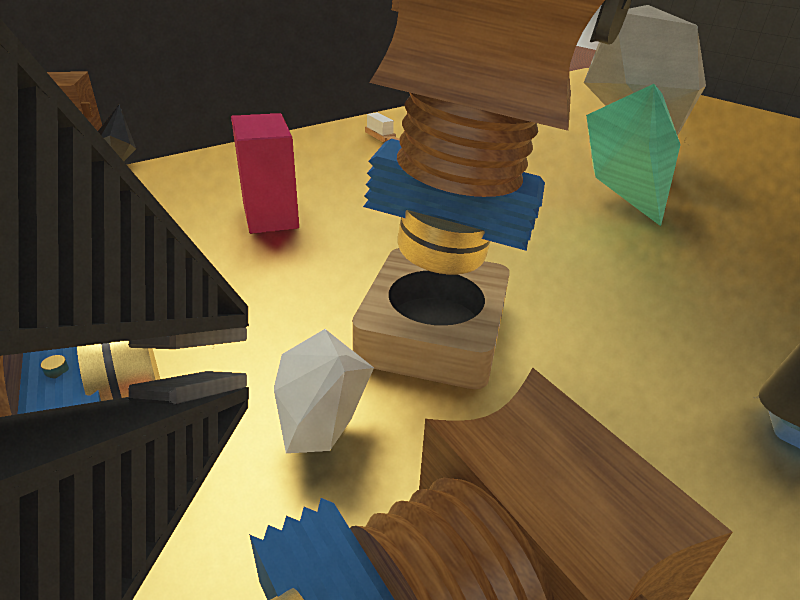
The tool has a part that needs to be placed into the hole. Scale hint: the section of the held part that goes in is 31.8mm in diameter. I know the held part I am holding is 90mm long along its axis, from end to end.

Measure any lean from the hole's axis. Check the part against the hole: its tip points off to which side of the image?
Left
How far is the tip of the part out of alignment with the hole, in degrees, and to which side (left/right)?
6.6 degrees, left
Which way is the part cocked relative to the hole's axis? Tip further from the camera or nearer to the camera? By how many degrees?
1.3 degrees further
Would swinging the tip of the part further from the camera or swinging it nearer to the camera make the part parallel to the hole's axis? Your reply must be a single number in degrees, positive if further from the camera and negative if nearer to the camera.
-1.3
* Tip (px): [441, 249]
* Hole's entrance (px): [436, 295]
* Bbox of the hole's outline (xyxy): [388, 270, 485, 325]
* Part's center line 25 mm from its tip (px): [455, 185]
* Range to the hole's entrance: 20.8 cm
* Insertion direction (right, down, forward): [-0.04, 0.82, 0.58]
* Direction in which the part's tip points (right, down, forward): [-0.16, 0.79, 0.60]
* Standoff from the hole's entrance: 20.3 mm
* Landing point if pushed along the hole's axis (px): [436, 297]
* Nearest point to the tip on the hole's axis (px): [440, 248]
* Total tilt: 6.7 degrees
